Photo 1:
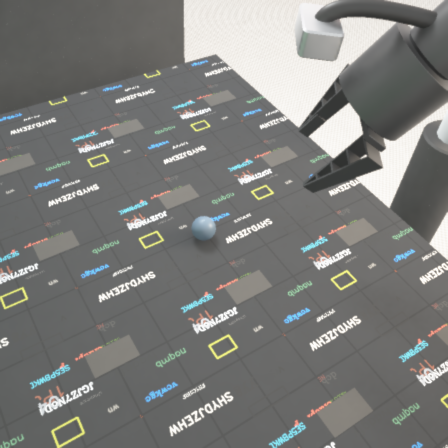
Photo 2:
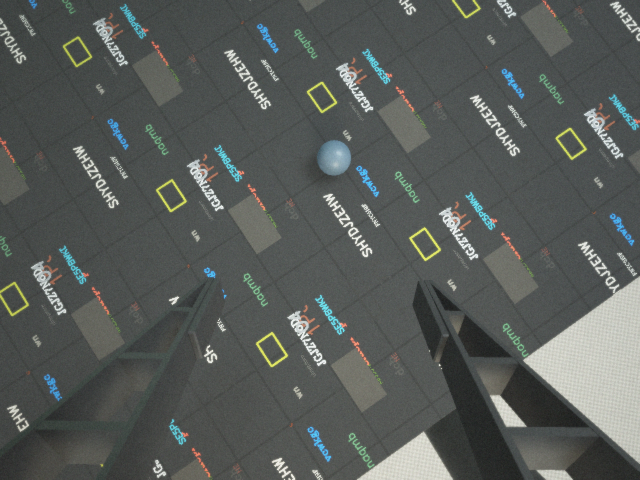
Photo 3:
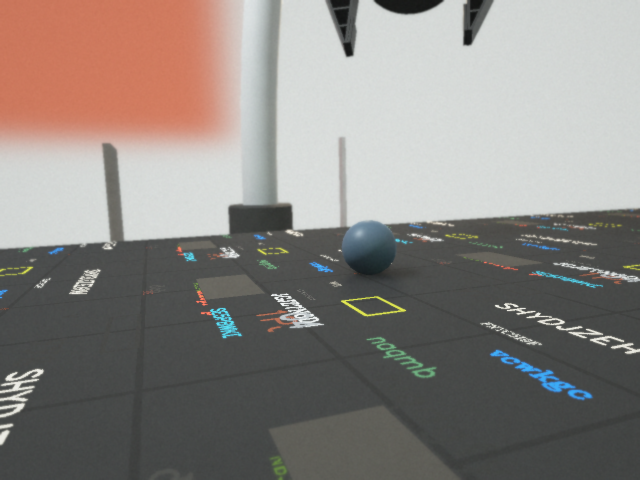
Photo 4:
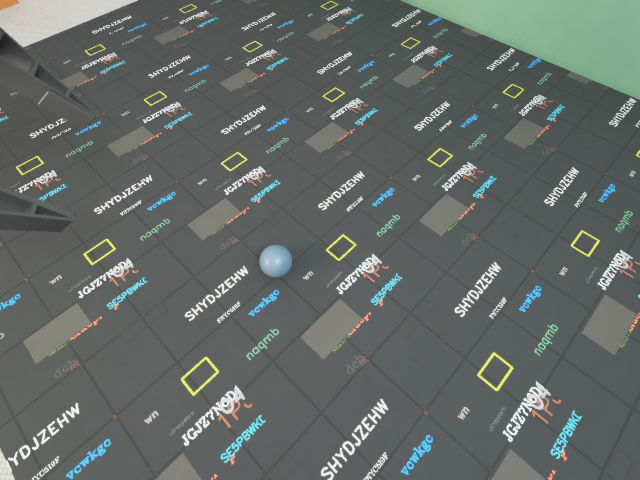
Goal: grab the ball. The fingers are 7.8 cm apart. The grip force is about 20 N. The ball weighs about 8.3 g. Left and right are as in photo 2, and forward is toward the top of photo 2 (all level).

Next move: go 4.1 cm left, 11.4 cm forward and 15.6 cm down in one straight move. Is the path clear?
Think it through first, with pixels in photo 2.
Path of the gripper's tip: (318, 291) to (277, 155)
Height above the table: 14.6 cm to -0.9 cm
After 15.5 cm, a finger hits the ball at (334, 163).
Answer: No
